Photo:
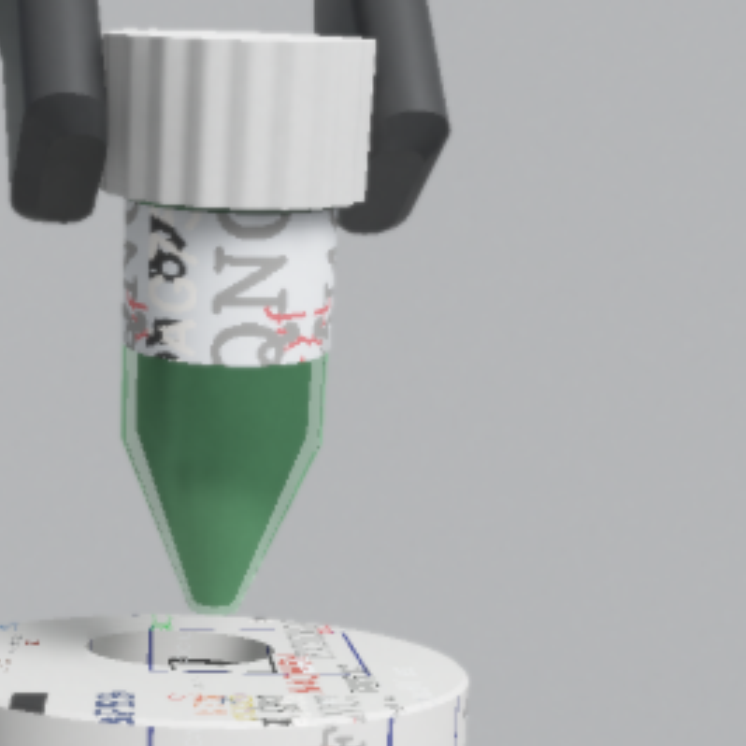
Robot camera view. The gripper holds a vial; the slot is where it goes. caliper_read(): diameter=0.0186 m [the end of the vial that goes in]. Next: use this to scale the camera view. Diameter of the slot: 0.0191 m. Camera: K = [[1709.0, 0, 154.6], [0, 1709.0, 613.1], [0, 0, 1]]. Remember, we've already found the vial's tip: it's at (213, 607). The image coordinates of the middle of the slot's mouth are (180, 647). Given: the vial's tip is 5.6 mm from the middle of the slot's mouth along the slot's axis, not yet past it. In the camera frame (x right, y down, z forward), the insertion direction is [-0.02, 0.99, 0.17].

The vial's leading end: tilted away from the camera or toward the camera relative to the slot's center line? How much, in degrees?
11° away
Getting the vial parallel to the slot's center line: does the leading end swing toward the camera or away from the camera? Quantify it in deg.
11° toward
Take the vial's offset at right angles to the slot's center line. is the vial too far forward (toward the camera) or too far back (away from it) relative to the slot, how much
too far forward, 8 mm
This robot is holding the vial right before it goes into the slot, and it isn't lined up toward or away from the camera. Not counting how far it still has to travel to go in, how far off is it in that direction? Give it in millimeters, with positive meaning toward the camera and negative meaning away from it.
+8 mm
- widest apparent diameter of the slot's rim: 189 px
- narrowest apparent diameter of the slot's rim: 35 px
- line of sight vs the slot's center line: 79°
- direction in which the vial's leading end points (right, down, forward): [-0.03, 0.94, 0.35]
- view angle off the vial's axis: 70°
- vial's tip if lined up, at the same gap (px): (181, 593)
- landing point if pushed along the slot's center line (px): (211, 664)
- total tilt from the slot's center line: 11°
